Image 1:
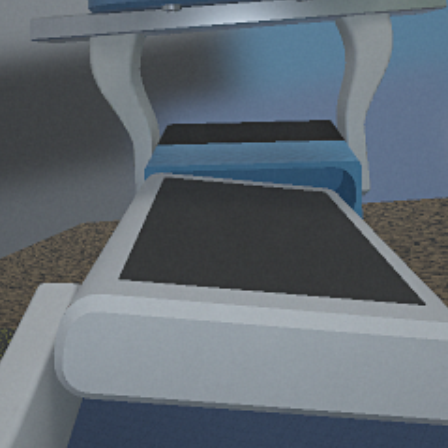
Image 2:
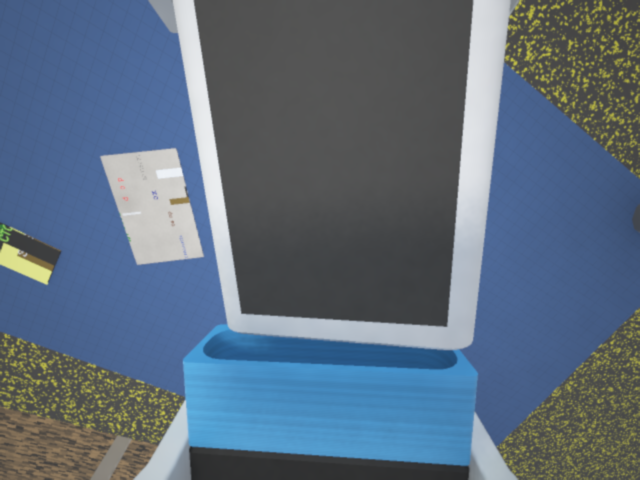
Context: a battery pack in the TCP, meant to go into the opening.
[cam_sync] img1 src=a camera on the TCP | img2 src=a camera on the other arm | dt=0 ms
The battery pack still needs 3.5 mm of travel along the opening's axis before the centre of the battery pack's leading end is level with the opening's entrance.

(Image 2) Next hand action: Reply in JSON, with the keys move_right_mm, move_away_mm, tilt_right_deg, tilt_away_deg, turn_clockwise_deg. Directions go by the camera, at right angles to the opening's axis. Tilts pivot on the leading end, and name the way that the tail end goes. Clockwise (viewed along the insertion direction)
{"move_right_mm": -2.7, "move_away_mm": 0.2, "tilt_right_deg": 3, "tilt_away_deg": 9, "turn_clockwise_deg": -8}
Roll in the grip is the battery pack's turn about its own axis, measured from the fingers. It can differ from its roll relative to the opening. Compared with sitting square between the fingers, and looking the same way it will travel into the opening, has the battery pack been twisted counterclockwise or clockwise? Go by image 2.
clockwise
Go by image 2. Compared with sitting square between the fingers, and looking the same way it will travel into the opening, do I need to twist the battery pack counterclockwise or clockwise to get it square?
counterclockwise
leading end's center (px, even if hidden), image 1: [241, 202]
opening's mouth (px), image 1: [253, 196]
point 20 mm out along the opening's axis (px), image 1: [256, 238]
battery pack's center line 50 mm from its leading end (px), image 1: [262, 303]
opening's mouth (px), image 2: [326, 345]
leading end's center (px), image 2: [341, 329]
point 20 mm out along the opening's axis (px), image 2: [327, 240]
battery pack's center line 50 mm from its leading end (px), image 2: [328, 9]
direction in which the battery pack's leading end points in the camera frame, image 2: [0.06, 0.96, 0.28]
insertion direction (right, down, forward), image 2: [0.00, 0.99, 0.14]
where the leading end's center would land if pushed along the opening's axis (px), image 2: [341, 346]
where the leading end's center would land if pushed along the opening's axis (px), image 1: [241, 195]
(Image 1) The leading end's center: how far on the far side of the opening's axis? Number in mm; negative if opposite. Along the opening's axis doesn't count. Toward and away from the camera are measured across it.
-0.2
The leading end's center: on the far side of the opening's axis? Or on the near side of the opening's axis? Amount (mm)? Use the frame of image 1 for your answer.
near side, 0.2 mm
